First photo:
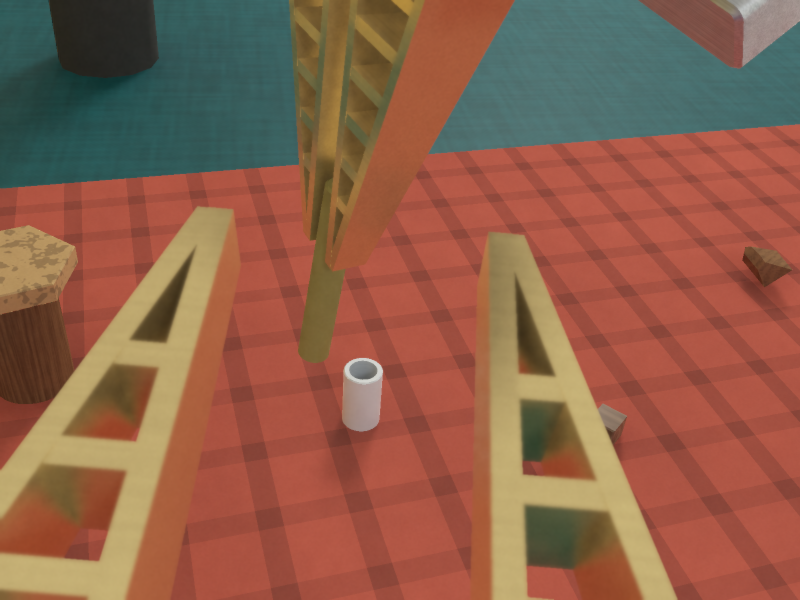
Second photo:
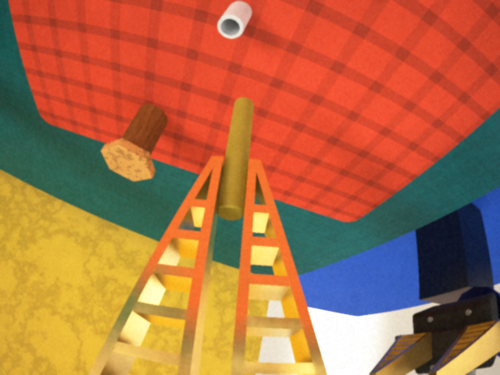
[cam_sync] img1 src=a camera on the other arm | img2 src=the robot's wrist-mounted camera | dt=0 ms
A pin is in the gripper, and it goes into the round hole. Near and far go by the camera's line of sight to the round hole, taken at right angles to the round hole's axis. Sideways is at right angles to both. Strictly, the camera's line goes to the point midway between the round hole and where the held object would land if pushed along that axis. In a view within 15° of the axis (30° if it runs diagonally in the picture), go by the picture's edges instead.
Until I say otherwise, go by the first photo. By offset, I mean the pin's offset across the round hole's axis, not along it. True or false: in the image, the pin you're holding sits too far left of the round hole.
True

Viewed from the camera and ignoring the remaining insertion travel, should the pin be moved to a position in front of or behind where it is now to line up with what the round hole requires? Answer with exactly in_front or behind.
behind

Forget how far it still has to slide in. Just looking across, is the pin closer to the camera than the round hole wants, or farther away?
closer

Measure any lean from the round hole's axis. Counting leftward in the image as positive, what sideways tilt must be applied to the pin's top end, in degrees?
7°

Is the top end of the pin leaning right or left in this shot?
Right.

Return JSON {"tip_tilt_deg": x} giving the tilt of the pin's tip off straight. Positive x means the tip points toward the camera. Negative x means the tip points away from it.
{"tip_tilt_deg": -4}

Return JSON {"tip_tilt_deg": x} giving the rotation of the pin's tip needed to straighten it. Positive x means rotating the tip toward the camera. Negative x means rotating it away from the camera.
{"tip_tilt_deg": 4}

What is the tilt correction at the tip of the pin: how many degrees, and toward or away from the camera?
4° toward the camera
